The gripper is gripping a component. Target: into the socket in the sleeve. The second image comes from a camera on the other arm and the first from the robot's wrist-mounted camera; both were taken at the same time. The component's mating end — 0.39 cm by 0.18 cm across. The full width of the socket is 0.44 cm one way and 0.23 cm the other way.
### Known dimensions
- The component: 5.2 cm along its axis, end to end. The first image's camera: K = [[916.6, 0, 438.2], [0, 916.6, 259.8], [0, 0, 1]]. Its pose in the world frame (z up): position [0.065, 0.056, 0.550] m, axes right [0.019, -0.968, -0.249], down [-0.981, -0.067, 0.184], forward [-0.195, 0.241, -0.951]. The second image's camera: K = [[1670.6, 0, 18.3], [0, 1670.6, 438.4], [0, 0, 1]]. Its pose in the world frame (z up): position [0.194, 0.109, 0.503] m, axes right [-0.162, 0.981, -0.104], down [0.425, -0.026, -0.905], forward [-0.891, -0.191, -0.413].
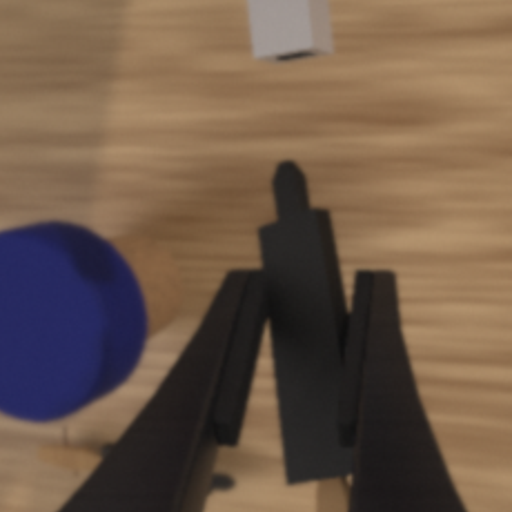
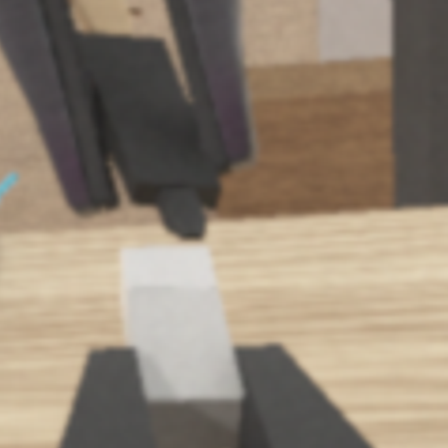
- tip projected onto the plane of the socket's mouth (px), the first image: (274, 63)
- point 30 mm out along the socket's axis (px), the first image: (324, 341)
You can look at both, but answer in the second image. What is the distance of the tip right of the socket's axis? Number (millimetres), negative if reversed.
3.0
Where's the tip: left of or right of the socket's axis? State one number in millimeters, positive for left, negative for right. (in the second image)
-3.0
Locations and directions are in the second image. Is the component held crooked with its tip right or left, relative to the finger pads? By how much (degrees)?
right, 10.3°
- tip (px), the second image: (193, 237)
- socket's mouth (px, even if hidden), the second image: (163, 273)
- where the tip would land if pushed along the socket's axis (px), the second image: (205, 292)
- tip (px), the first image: (284, 162)
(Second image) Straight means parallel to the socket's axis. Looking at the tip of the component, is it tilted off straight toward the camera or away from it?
Away
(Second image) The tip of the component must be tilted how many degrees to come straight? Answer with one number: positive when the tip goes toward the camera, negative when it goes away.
+12.3°
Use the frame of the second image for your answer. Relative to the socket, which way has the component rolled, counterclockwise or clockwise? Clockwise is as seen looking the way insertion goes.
counterclockwise
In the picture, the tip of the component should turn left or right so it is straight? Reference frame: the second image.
left
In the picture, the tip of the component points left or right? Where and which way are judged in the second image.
right
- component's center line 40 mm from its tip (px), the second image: (103, 16)
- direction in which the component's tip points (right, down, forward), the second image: [0.16, 0.66, -0.73]
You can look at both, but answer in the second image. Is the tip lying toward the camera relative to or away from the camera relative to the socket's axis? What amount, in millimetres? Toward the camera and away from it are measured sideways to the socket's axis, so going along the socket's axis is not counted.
away, 2.4 mm
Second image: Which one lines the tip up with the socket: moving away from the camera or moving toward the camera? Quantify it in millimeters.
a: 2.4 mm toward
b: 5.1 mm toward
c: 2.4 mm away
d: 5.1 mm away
a
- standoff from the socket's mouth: 10.6 mm
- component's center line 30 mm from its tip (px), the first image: (326, 441)
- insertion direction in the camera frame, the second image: [0.00, 0.52, -0.85]
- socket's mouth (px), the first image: (294, 56)
